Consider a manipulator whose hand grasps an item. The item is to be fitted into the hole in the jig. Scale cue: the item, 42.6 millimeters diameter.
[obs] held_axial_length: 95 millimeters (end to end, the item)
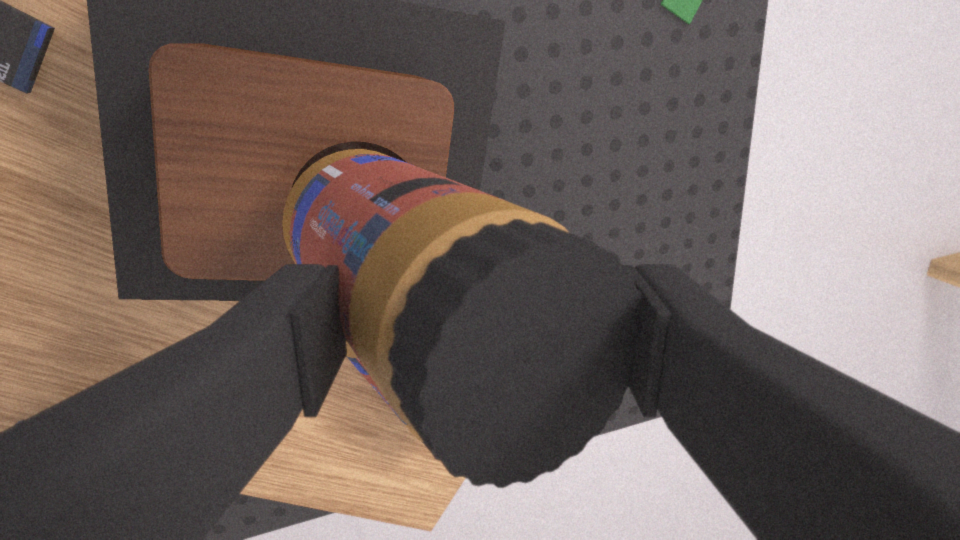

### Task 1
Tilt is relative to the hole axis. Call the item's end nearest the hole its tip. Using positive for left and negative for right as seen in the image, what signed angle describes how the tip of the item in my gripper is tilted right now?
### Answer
13.4°
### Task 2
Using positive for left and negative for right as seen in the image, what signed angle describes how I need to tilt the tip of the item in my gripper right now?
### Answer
-13.4°
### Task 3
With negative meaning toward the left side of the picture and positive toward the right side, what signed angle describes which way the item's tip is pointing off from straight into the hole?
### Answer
-13.4°
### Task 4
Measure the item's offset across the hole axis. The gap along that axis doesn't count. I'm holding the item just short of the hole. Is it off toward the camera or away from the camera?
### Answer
It's off toward the camera.
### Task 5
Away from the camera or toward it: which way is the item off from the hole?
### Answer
toward
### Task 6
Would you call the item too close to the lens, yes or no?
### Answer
Yes
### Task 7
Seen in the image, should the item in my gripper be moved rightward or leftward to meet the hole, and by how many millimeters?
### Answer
Rightward, 1.6 mm
